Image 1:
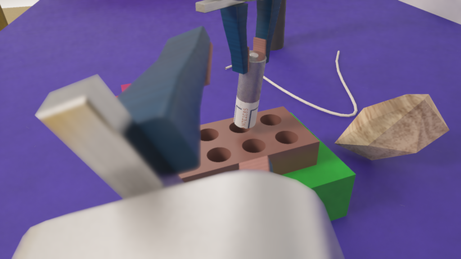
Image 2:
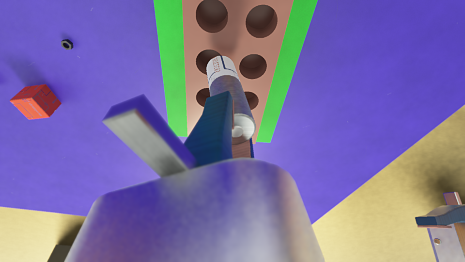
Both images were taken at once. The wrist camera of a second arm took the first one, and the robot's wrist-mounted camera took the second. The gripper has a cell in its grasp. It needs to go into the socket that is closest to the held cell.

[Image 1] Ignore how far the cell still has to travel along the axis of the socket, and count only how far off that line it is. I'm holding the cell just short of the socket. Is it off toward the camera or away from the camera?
It's off toward the camera.
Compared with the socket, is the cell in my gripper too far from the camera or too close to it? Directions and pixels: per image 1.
It's too close to the camera.
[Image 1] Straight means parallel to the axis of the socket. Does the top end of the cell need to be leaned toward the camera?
No
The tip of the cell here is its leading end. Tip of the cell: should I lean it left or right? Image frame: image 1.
Right.
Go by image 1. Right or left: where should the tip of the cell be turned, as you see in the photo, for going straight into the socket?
right
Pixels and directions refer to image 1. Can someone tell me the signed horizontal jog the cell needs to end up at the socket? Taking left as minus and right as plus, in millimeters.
-5 mm
